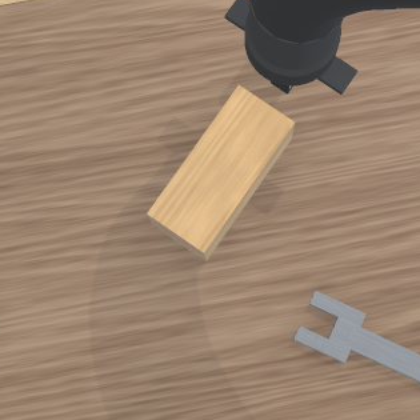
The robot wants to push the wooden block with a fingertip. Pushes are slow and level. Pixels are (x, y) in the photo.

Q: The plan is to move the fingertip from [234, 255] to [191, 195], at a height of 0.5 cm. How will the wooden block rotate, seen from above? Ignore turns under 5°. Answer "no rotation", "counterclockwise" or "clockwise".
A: clockwise

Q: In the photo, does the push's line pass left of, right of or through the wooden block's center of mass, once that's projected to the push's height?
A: Left of it

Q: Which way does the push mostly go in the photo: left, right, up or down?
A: up
